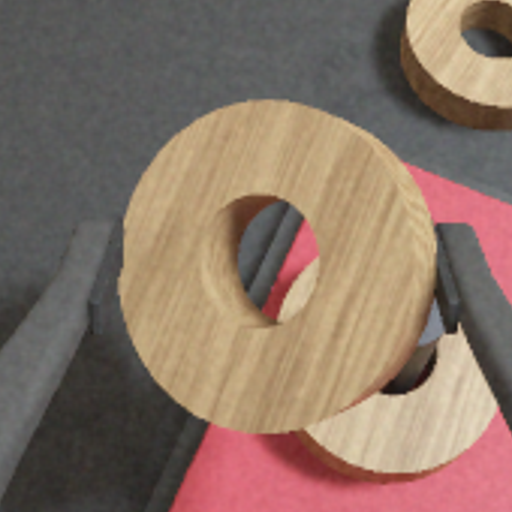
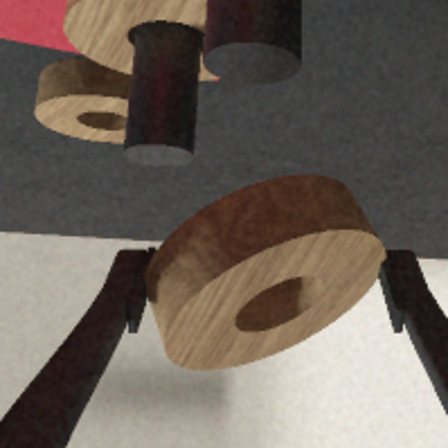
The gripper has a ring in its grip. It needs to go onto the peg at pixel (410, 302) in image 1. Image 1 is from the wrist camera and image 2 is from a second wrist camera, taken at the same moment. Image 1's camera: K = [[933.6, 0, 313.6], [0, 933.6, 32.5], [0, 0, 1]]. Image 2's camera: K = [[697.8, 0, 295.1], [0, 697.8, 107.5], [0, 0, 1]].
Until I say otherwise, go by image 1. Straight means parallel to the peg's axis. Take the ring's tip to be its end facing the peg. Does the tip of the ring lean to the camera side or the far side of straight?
It leans to the far side, by 26.1°.
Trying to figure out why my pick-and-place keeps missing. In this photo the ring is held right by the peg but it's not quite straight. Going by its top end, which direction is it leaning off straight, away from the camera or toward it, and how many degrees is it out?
Toward the camera, 26.1°
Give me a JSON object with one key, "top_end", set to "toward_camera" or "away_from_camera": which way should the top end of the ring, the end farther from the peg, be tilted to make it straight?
{"top_end": "away_from_camera"}
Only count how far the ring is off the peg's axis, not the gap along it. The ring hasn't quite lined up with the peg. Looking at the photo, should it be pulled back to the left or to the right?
It should be pulled back to the right.
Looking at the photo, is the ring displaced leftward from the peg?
Yes
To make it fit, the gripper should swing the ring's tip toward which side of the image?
Left
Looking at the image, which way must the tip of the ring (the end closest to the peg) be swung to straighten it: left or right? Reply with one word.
left
